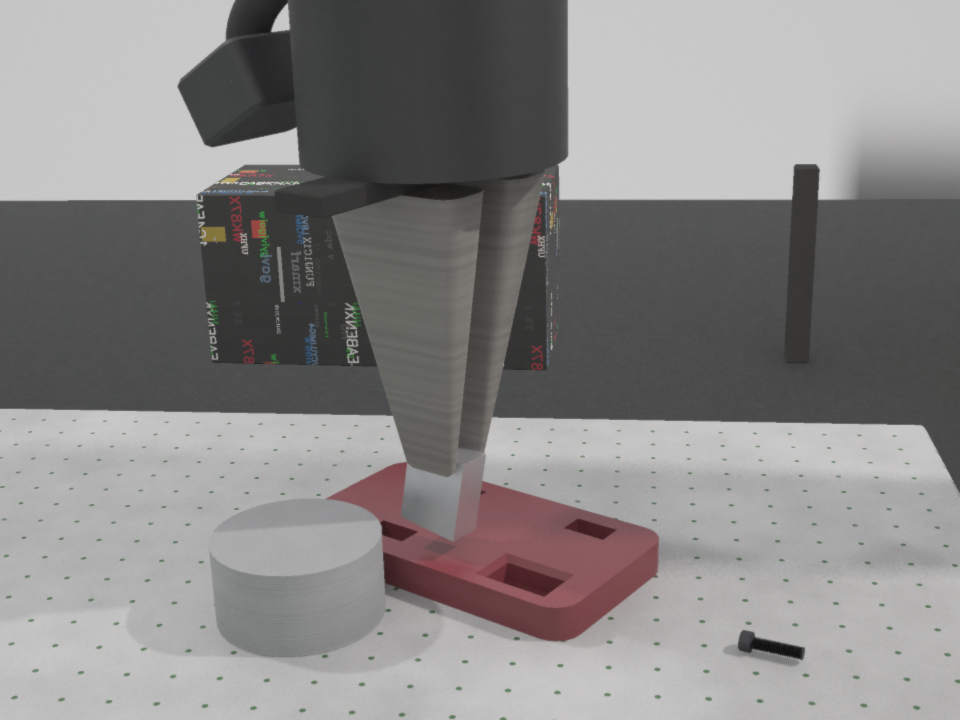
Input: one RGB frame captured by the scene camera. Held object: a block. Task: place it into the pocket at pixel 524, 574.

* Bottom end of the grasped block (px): (438, 523)
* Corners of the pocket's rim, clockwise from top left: (483, 572), (507, 557), (565, 575), (542, 592)
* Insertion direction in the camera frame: [0.03, 0.94, 0.33]
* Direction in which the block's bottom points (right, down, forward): [-0.13, 0.93, 0.35]
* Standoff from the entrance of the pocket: 0.8 cm
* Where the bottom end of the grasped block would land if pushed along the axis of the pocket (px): (438, 546)
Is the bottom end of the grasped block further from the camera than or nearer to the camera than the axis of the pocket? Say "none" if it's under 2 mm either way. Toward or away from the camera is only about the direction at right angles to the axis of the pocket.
Further
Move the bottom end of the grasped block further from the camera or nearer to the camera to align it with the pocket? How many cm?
Nearer, 2.1 cm
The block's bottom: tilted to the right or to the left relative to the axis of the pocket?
Left
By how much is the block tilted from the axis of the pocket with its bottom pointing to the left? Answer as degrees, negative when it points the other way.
9
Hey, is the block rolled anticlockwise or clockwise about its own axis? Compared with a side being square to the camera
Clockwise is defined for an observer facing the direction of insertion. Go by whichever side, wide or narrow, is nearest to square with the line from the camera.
Clockwise
